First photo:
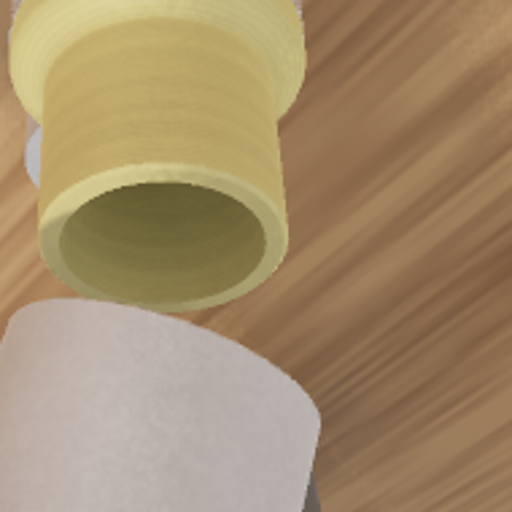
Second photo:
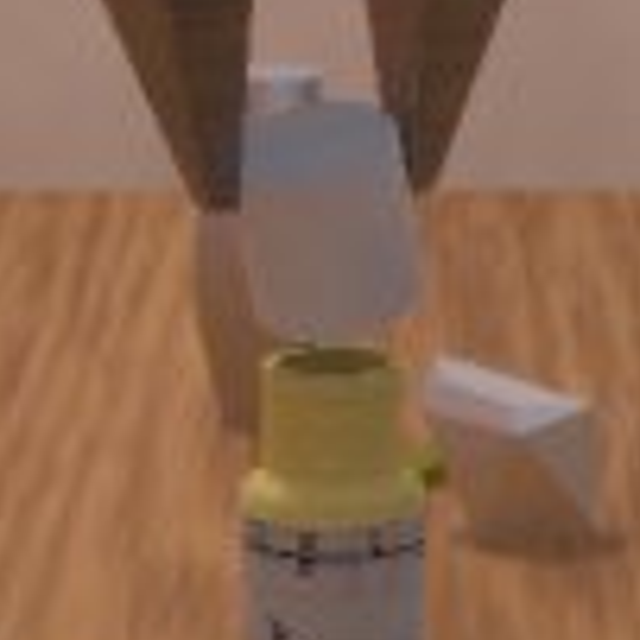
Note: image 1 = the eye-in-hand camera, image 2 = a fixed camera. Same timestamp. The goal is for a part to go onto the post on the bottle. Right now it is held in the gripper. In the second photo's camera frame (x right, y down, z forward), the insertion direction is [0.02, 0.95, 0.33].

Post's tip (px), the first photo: (162, 245)
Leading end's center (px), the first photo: (161, 375)
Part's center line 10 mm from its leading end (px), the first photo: (128, 487)
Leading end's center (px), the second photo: (340, 298)
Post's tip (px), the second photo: (333, 361)
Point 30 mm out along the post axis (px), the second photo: (332, 183)
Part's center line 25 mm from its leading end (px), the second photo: (314, 165)
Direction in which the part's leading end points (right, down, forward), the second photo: [0.20, 0.79, 0.58]
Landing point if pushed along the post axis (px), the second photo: (340, 365)
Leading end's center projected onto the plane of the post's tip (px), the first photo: (158, 265)
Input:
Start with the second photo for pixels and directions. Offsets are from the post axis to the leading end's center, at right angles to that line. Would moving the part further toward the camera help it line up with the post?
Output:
No
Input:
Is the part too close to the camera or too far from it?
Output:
Too close
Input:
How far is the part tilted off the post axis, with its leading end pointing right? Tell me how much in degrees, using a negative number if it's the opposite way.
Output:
10
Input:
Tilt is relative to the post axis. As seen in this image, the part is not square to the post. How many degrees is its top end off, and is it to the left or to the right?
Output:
10 degrees, to the left
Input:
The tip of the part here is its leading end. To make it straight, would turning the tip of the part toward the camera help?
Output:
Yes
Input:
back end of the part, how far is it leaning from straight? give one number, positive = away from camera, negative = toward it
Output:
-17°
